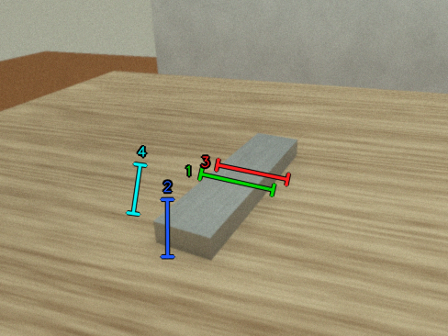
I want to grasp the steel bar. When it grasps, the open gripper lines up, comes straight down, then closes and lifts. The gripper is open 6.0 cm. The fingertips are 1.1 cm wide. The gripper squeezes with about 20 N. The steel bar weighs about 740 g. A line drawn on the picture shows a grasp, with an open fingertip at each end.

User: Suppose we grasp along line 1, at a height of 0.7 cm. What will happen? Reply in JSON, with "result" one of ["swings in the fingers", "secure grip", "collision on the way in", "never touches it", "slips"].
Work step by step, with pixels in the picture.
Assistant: Open fingertips: [200, 174] and [273, 190]
Way in: clear.
The fingers overlap it by 0.9 cm from their tips.
Width at the pads: 3.8 cm
Once gripped, the pads press on it head-on.
Weight: about 740 g
Center of mass: [240, 181], 0.0 cm horizontally from the middle of where it's gripped
The pads can hold that.
Answer: {"result": "secure grip"}
